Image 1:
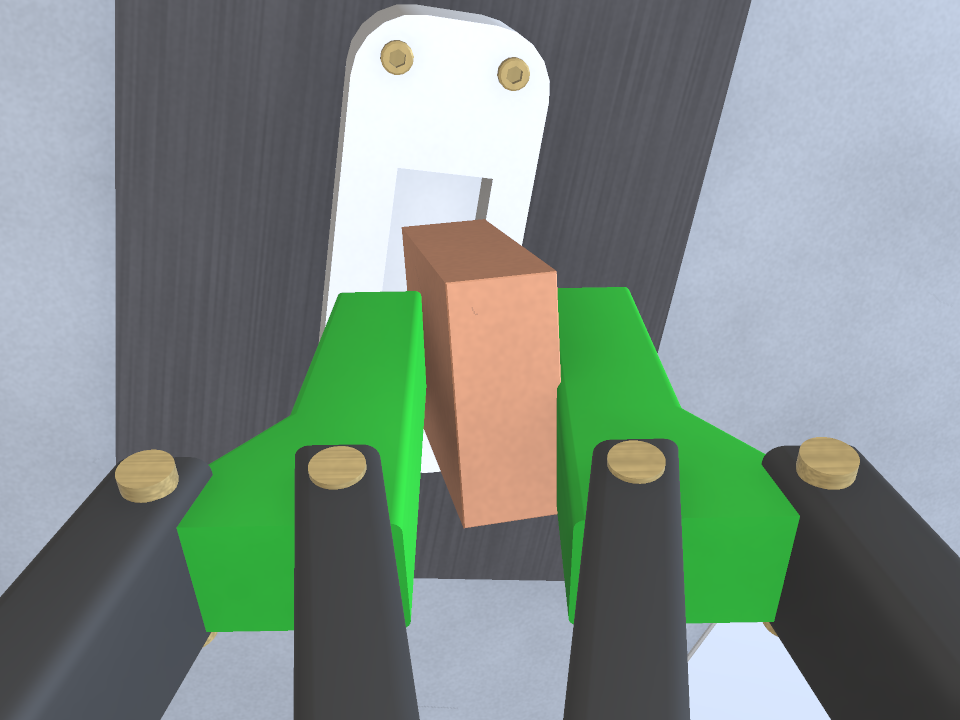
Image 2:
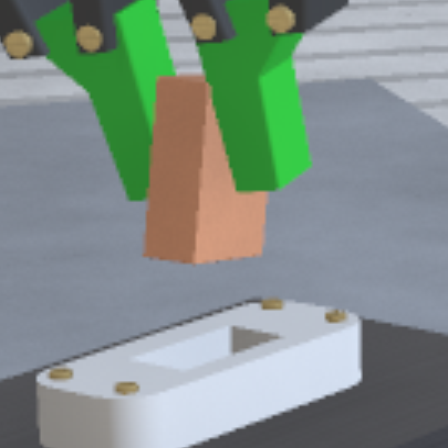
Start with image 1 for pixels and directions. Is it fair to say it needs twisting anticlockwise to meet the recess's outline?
No
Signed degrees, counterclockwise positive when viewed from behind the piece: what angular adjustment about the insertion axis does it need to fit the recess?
-11.2
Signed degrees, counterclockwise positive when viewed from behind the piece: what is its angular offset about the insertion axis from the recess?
+11.2
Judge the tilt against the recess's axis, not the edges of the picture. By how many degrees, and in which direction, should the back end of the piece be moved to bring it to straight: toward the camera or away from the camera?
8.7°, away from the camera
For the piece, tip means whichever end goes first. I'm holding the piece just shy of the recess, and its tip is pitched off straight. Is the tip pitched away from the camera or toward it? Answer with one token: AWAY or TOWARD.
AWAY
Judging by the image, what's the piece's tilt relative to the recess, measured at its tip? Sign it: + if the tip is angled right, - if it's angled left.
-4.4°
